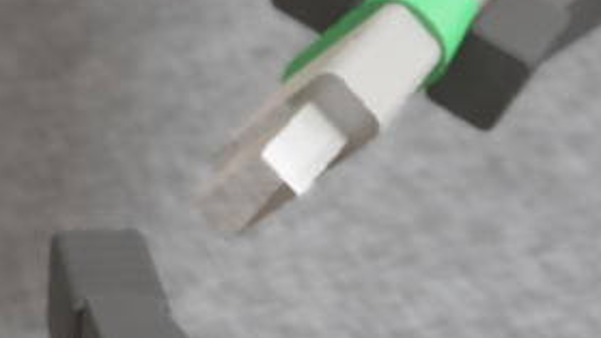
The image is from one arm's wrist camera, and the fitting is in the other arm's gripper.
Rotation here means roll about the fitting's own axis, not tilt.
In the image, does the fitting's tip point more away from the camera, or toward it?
toward
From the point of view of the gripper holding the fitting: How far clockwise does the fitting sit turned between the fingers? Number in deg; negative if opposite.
-20.3
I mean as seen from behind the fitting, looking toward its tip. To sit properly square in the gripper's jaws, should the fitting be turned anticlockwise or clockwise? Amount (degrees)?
clockwise, 20.3°
